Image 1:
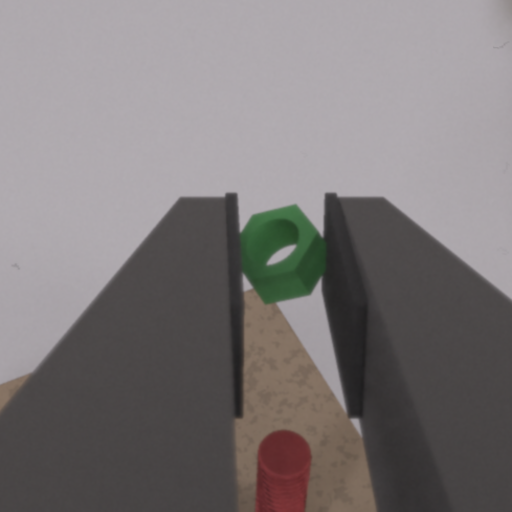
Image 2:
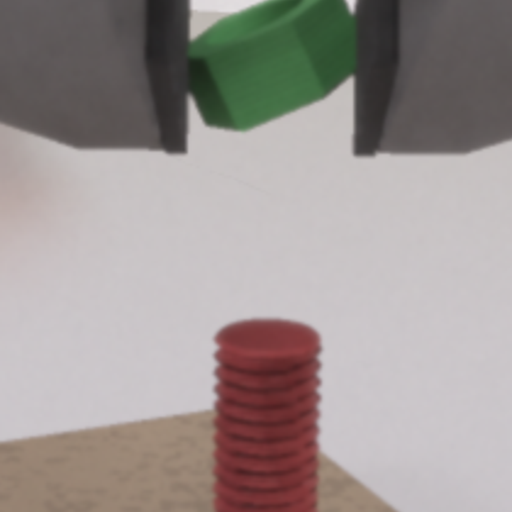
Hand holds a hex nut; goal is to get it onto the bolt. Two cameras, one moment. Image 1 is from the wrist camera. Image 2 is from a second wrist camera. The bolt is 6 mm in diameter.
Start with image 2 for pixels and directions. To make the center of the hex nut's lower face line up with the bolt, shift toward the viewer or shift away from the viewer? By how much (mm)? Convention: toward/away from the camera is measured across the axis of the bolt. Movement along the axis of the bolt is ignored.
toward, 19 mm
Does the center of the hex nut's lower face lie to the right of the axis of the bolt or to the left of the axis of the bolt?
right
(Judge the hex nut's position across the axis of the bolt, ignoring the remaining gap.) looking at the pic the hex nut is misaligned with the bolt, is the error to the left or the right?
to the right
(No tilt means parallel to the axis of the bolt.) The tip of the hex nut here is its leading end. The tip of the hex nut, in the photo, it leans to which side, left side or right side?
right
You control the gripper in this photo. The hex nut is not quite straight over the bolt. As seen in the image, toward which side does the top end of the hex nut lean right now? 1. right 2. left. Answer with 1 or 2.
2
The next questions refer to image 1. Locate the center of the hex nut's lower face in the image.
(289, 267)
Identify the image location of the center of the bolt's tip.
(284, 452)
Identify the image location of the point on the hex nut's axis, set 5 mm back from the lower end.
(272, 241)
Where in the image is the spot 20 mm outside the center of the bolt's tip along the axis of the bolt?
(294, 343)
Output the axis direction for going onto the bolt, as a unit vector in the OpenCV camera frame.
[0.00, 0.74, 0.68]
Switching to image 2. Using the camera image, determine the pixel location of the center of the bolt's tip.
(268, 334)
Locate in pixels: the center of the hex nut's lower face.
(289, 95)
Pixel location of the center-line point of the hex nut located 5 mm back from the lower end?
(255, 21)
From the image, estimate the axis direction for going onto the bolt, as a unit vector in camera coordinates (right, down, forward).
[-0.02, 0.97, 0.25]
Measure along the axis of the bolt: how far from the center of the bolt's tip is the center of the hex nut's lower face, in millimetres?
9 mm
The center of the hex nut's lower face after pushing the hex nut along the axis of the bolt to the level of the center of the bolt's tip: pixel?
(287, 234)
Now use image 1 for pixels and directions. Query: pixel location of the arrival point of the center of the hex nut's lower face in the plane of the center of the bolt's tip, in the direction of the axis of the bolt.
(286, 313)
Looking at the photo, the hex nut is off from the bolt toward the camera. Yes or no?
No
